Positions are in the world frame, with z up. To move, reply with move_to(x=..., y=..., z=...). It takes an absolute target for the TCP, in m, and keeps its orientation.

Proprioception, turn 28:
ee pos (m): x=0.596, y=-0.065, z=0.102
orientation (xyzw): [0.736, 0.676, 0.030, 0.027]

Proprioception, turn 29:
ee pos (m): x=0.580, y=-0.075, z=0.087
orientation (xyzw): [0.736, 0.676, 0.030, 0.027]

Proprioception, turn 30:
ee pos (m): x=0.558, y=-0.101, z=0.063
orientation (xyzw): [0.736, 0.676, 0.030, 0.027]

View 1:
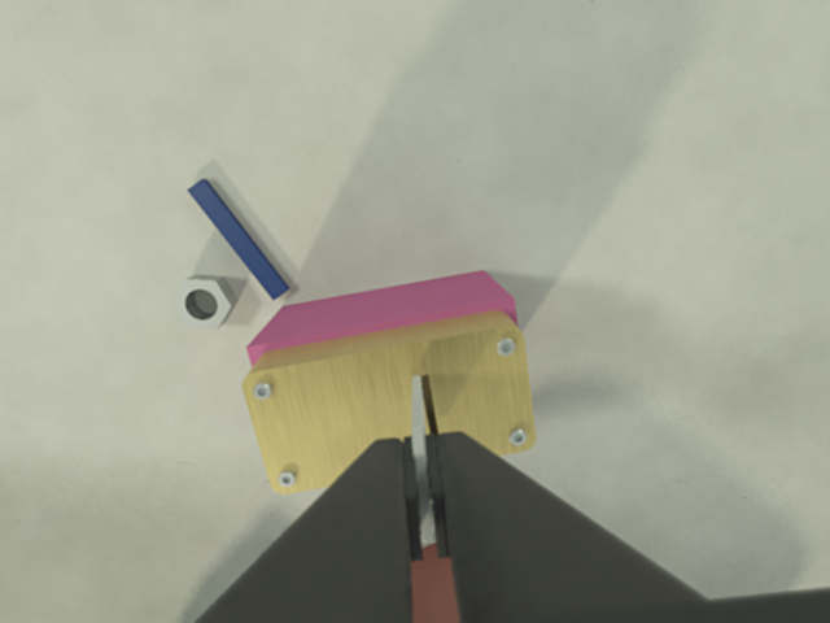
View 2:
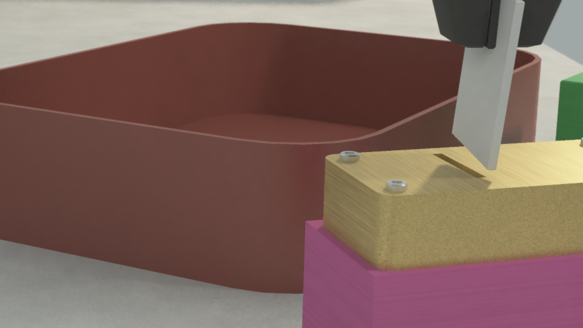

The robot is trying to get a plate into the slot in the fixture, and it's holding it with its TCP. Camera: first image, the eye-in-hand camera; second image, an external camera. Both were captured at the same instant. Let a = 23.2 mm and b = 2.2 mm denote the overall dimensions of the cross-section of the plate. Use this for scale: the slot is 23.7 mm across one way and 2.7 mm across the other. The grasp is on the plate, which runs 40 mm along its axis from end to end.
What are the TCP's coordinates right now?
x=0.558, y=-0.101, z=0.063
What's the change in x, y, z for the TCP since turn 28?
x=-0.038, y=-0.036, z=-0.039
